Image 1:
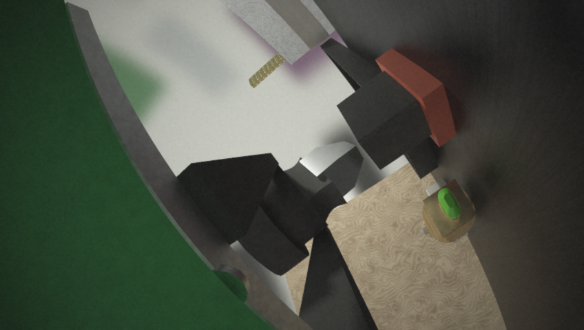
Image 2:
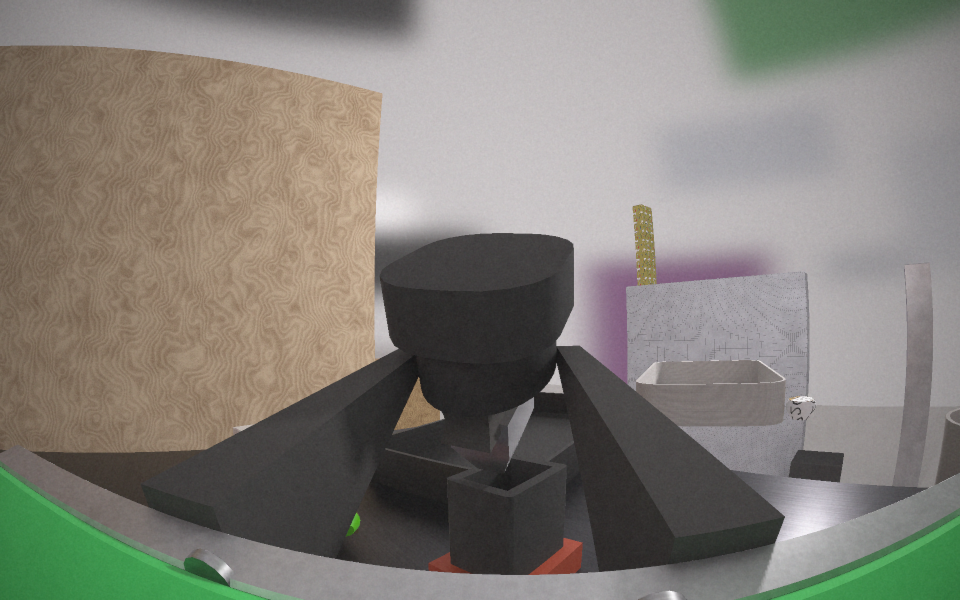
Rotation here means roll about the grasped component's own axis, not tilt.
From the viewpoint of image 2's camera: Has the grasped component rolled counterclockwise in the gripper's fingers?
No
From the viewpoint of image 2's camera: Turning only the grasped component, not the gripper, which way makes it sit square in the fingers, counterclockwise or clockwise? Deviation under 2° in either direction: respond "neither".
Counterclockwise
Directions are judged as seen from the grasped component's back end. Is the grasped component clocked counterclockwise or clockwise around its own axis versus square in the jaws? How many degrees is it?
Clockwise, 17°
